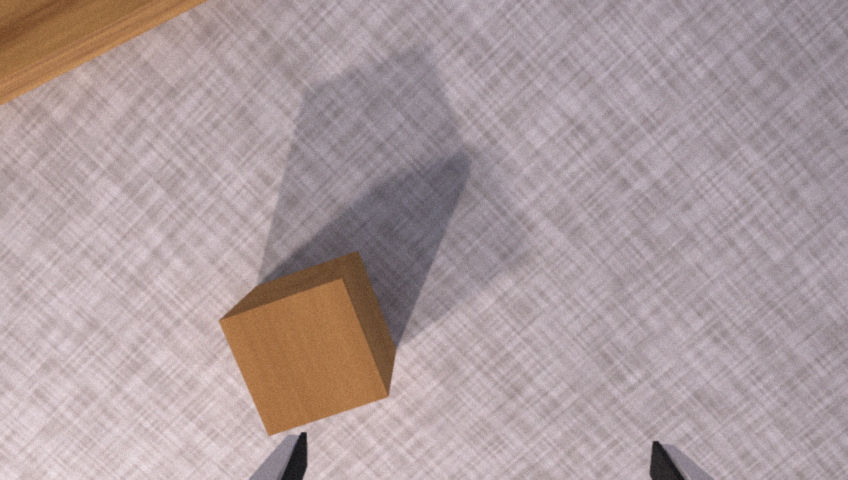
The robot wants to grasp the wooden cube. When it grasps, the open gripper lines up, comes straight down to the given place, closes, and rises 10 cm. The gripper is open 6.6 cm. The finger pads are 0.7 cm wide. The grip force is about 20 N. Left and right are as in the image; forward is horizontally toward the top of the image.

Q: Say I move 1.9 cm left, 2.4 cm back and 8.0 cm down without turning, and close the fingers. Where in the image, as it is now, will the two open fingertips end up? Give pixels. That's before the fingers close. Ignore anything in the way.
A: (302, 388) and (504, 393)

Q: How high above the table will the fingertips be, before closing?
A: 2.6 cm

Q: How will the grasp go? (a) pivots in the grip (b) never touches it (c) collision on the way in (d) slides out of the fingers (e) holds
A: c

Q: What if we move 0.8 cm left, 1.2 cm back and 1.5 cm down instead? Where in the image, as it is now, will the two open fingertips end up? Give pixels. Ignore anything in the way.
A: (288, 464) and (587, 472)

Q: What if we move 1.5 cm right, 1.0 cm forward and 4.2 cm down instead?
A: (396, 327) and (655, 333)

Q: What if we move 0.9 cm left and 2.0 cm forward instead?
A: (257, 352) and (610, 361)

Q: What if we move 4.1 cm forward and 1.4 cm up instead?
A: (281, 260) and (698, 269)
